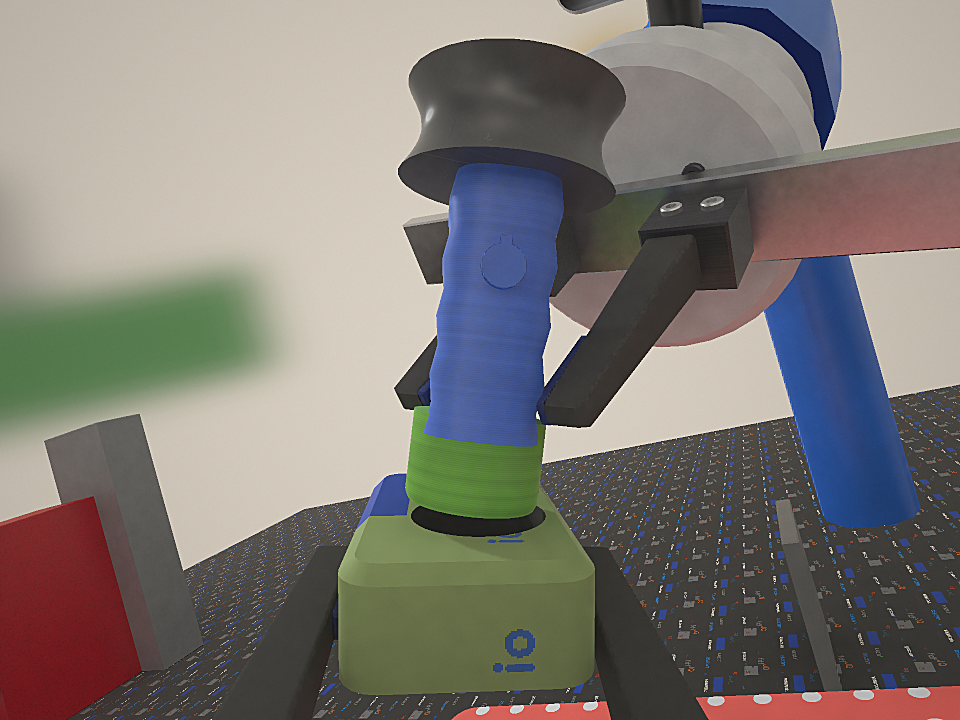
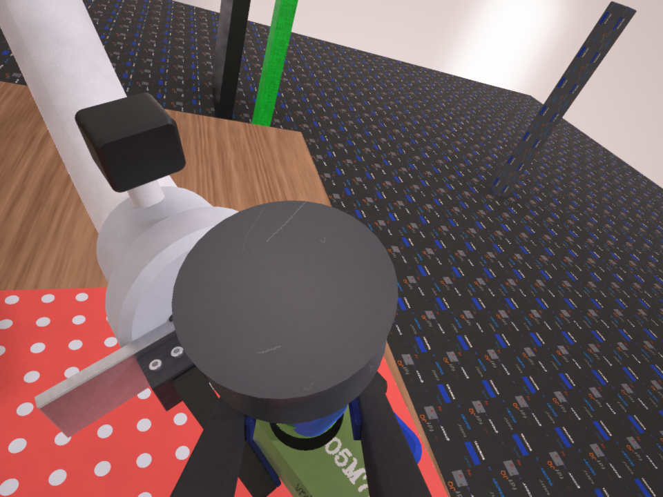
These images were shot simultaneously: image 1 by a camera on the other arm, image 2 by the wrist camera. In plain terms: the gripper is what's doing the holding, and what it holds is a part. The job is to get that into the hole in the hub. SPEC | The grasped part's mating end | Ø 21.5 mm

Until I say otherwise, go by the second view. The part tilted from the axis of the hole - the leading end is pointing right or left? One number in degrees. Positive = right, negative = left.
3
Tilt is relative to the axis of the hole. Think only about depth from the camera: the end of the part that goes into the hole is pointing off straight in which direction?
Away from the camera
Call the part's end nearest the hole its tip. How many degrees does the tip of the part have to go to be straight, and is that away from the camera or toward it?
6°, toward the camera
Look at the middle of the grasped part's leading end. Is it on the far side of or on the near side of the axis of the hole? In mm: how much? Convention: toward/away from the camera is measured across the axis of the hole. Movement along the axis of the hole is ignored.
2.1 mm to the far side
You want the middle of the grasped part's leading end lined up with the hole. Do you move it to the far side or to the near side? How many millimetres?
2.1 mm to the near side
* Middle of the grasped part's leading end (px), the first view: (470, 500)
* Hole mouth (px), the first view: (478, 513)
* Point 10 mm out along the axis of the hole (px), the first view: (478, 453)
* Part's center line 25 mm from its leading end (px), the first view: (487, 347)
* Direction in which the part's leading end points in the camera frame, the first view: [-0.11, 0.99, -0.02]
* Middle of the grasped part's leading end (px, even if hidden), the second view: (306, 398)
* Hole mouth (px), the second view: (306, 409)
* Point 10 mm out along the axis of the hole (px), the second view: (306, 396)
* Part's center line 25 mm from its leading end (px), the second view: (301, 370)
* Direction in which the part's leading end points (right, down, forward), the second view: [0.01, 0.59, 0.81]
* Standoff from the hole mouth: 2.7 mm
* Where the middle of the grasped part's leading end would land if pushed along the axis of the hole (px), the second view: (306, 402)
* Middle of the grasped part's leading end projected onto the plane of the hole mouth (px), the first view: (470, 516)
